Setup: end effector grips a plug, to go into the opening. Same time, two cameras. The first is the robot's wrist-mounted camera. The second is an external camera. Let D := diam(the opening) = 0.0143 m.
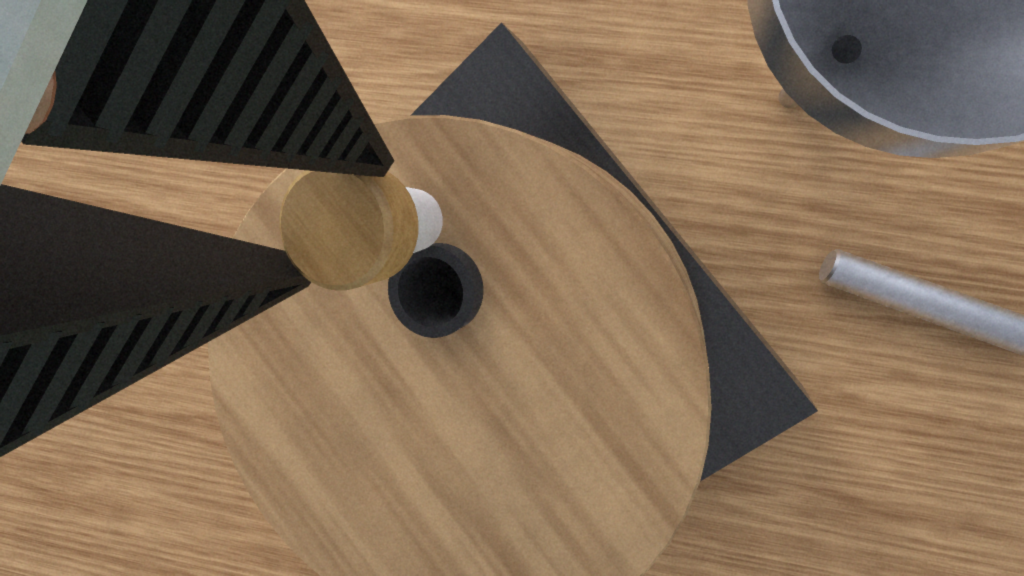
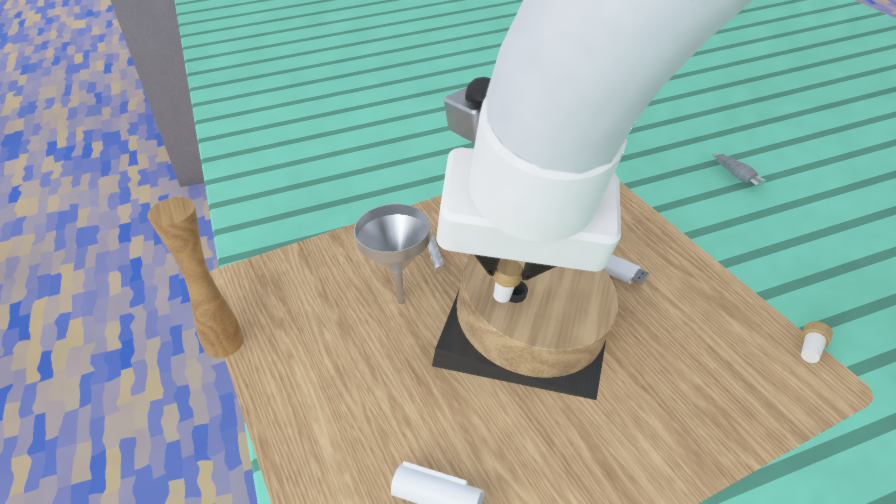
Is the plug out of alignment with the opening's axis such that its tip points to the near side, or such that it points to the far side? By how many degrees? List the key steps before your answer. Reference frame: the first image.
If it were straight, the plug would be seen about 26° from end-on
It's seen about 25° from end-on
Its rear end leans 26 - 25 = 1° to the near side, so its tip points to the far side
Answer: Far side, 1 degree
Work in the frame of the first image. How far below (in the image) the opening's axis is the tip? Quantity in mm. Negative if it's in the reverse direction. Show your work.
Tip at (414, 219), opening at (430, 292)
Gap along the axis ≈ 0.9 mm
Pushed straight in, it lands at (416, 219)
Its miss has a component of 73.8 px toward the top of the picture
Scale that way ≈ 5.02 px/mm
Offset = 73.8 / 5.02 = 14.7 mm
Answer: -14.7
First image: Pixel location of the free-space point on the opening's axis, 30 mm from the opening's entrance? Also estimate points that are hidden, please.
(349, 324)
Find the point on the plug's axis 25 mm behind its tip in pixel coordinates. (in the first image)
(346, 226)
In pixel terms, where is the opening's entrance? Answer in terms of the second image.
(515, 287)
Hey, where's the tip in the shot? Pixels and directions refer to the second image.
(501, 296)
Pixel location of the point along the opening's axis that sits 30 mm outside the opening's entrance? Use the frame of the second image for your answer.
(524, 258)
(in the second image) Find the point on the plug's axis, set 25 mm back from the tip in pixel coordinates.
(508, 271)
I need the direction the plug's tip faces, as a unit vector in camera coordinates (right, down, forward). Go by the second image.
[-0.14, 0.72, 0.68]
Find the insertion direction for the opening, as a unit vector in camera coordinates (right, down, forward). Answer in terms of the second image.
[-0.15, 0.71, 0.69]
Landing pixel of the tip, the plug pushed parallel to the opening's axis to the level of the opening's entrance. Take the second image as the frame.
(501, 297)
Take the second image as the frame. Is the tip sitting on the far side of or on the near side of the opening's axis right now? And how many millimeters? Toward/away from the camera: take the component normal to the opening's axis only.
Near side, 12.7 mm
